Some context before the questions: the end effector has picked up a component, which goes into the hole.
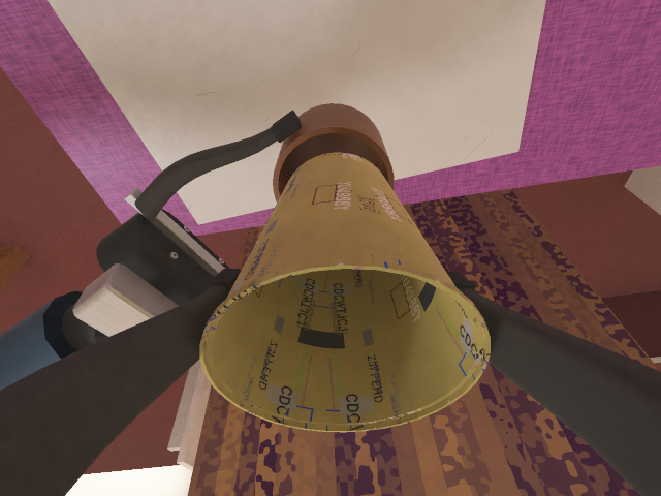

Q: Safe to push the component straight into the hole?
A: Yes. It's lined up and straight, so guide it straight in.
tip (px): (337, 203)
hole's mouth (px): (333, 188)
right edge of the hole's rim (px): (388, 186)
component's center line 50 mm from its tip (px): (339, 267)
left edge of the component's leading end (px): (284, 205)
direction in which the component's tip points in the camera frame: [0.00, -0.63, 0.78]
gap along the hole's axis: 16.8 mm
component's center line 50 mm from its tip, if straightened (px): (339, 267)
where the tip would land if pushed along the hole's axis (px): (336, 188)
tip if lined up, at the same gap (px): (333, 204)
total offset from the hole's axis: 1.7 mm
